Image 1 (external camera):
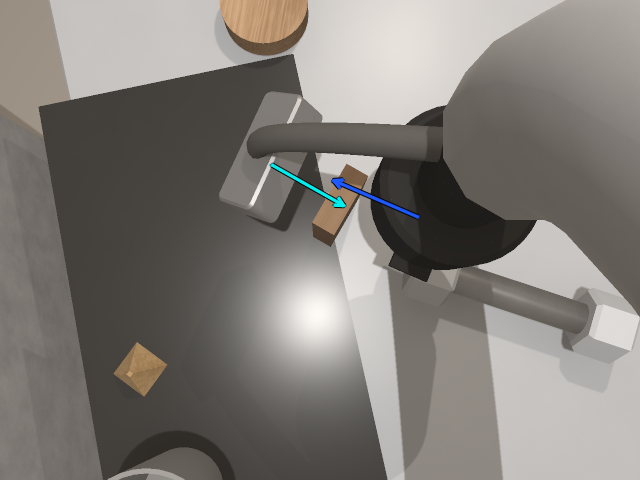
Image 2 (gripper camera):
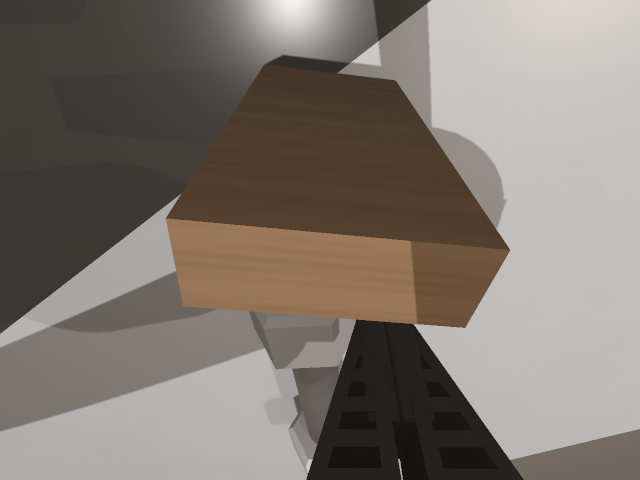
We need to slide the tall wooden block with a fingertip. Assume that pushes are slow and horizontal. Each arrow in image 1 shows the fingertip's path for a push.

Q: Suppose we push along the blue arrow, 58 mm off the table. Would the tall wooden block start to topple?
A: Yes
